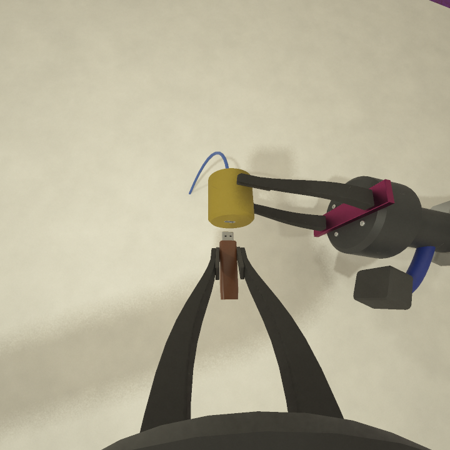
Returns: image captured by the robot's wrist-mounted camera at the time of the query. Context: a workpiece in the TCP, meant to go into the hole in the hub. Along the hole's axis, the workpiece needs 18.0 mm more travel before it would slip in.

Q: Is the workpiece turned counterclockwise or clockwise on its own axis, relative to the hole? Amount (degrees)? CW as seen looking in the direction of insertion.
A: Unclear from this view: somewhere between 3° clockwise and 38° counterclockwise. I'd look again from closer, or from another side.
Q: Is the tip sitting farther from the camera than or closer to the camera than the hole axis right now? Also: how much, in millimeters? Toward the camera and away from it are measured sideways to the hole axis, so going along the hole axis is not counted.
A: Can't tell exactly from this view: probably between 32.0 mm closer and 21.0 mm closer. A closer look or another angle would help.
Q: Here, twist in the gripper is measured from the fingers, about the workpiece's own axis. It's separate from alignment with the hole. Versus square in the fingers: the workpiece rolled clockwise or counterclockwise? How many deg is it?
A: Hard to tell from this view: probably between 45° clockwise and 4° clockwise. I'd look again from closer, or from another side.
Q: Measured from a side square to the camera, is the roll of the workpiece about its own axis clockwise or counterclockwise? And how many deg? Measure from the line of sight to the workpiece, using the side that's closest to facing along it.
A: Hard to tell from this view: probably between 44° clockwise and 4° clockwise. A closer look or another angle would help.
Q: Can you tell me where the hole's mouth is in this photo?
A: (229,221)
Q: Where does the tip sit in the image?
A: (227,232)
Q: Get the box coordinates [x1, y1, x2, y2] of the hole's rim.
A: [224, 220, 234, 222]
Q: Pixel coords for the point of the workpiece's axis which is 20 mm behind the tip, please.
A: (228,260)
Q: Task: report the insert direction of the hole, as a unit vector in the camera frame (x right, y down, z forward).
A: [-0.02, -0.95, 0.31]
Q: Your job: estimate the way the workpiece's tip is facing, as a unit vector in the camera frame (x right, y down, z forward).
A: [-0.02, -0.95, 0.31]
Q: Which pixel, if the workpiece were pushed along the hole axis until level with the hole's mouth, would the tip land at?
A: (226,208)
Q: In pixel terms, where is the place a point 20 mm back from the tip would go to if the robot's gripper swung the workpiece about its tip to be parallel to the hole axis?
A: (228,260)
